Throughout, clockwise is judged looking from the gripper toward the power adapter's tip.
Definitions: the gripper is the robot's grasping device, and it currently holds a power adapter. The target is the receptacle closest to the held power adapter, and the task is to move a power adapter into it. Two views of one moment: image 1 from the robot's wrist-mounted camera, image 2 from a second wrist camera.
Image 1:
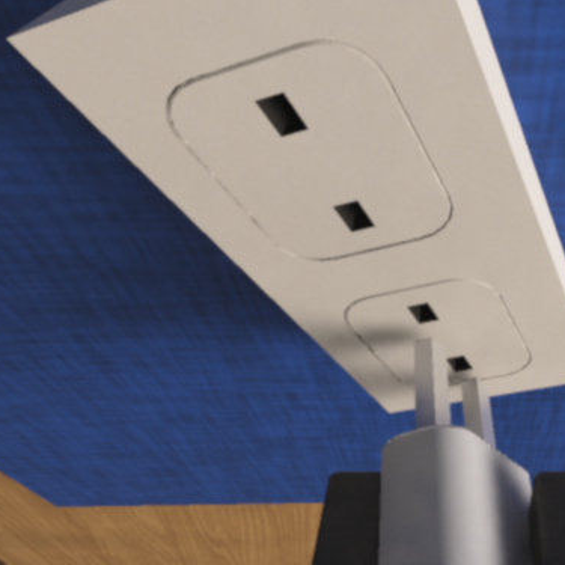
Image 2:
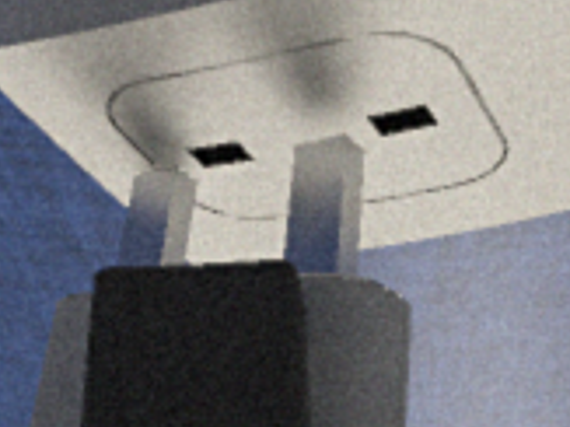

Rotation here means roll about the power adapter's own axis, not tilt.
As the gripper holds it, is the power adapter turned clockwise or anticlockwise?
Anticlockwise

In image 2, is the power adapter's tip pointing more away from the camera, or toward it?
Away
